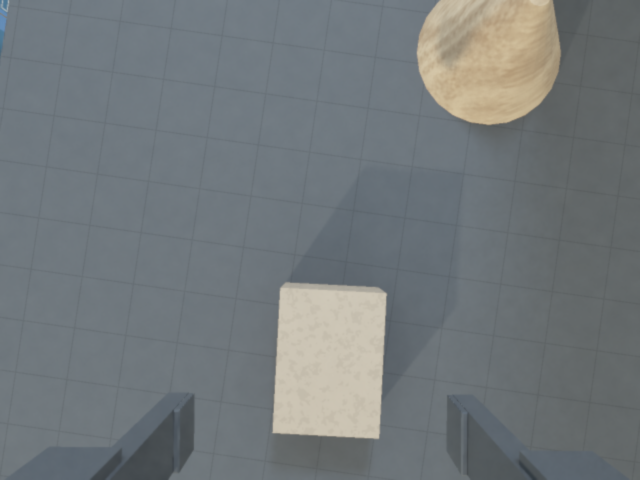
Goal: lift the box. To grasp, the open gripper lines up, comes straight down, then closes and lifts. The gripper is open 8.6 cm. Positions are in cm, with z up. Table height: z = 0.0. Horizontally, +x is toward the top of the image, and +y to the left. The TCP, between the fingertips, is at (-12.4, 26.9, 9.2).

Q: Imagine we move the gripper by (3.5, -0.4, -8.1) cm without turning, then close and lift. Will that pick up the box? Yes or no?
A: Yes
